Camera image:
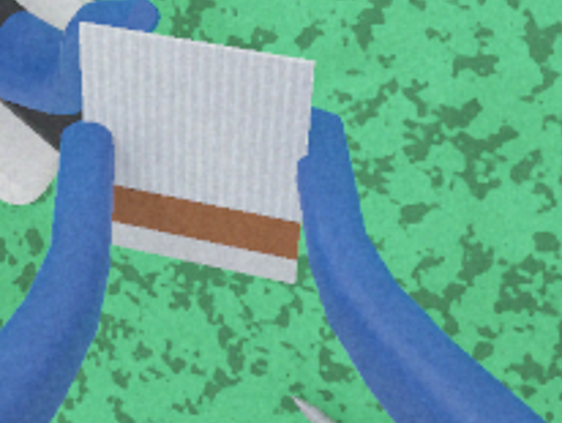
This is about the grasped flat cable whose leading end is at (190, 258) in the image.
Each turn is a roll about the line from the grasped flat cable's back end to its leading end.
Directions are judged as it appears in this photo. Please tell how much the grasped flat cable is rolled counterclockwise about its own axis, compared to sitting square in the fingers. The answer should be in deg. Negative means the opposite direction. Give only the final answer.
-15
